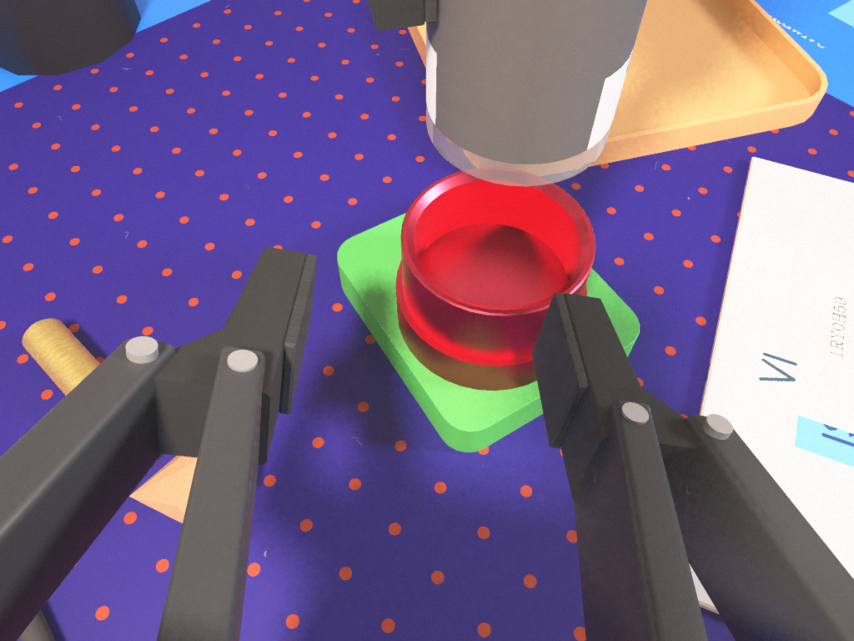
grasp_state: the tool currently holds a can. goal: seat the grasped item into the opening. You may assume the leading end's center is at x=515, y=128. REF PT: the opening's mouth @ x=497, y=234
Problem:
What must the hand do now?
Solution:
It's lined up and straight, so slide it straight in.
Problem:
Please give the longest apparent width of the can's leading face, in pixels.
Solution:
161 px
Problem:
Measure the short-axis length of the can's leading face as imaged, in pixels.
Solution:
106 px
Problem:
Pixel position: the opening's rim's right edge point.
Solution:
x=582, y=245
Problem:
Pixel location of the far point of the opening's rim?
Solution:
x=506, y=175
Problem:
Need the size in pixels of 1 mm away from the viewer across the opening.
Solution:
2.8
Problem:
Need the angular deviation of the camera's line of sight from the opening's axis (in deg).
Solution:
42°
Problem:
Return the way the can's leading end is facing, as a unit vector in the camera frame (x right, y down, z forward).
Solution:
[-0.01, 0.57, 0.82]
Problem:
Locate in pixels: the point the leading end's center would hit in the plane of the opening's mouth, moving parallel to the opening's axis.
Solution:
x=499, y=238
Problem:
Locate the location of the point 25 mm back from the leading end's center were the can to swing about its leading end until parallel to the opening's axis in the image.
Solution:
x=530, y=25
